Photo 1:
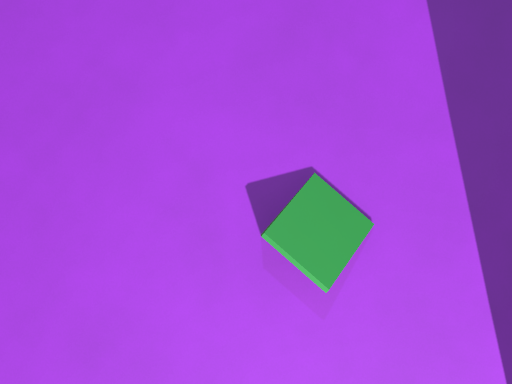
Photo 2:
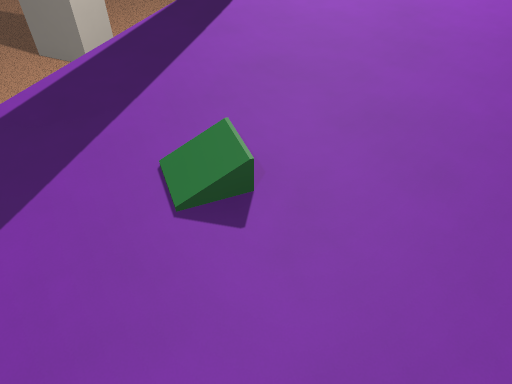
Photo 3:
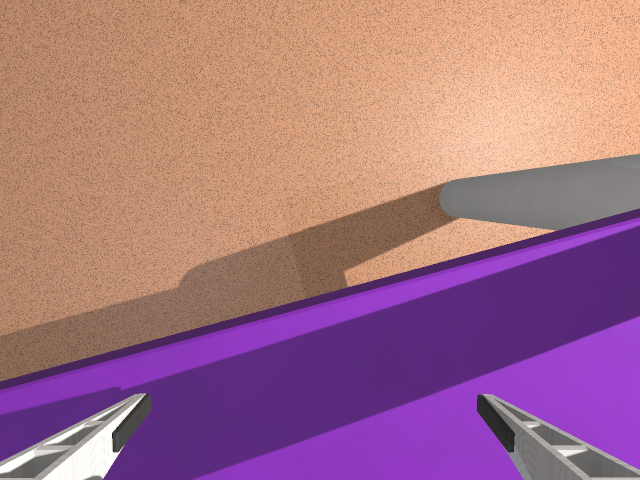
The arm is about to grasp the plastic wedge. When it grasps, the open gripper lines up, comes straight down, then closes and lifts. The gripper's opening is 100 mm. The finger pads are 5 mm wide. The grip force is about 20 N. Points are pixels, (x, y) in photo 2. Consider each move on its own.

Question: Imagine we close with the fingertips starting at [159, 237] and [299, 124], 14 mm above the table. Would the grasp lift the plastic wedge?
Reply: No

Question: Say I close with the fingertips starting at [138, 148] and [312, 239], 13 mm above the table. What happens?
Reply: The fingers miss it, and close on air.
